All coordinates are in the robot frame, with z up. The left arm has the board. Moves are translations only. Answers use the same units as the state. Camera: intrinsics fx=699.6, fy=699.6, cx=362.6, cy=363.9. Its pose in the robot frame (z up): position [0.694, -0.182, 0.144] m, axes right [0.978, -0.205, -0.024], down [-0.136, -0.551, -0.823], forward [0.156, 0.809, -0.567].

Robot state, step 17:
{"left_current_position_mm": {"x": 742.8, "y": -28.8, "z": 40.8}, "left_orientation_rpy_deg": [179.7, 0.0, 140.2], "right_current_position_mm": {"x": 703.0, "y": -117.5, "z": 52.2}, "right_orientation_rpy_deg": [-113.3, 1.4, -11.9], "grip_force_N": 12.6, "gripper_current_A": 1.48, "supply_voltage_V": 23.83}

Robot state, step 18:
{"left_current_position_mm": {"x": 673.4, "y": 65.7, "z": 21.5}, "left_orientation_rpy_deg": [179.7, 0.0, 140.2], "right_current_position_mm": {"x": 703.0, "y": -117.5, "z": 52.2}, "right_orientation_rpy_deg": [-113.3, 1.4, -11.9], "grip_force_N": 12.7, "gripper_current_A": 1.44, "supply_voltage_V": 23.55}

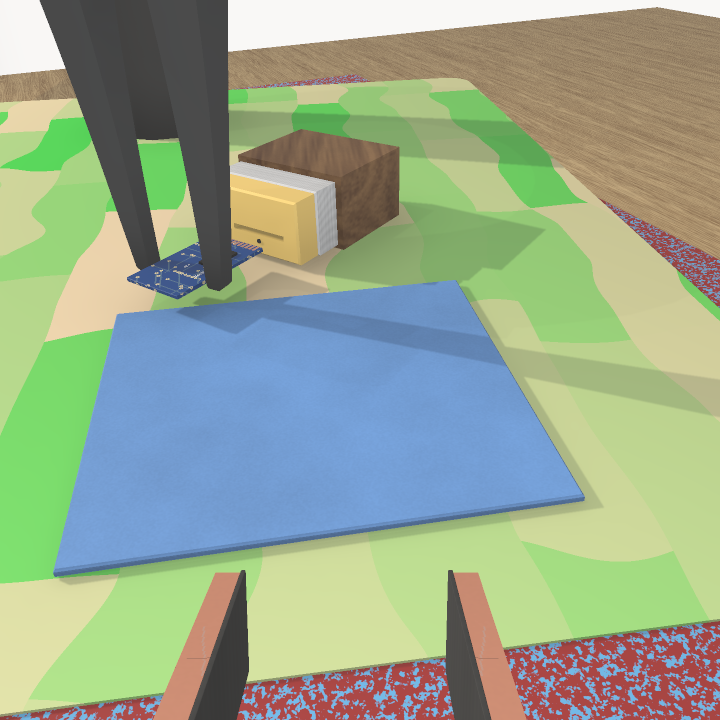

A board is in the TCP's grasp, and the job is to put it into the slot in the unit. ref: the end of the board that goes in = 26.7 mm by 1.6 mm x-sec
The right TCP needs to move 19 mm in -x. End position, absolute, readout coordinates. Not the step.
{"x": 684.0, "y": -117.5, "z": 52.2}
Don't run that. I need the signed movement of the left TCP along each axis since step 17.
{"x": -69.4, "y": 94.5, "z": -19.3}
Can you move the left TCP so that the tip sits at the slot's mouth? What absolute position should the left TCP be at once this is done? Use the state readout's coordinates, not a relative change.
{"x": 682.2, "y": 73.8, "z": 21.4}
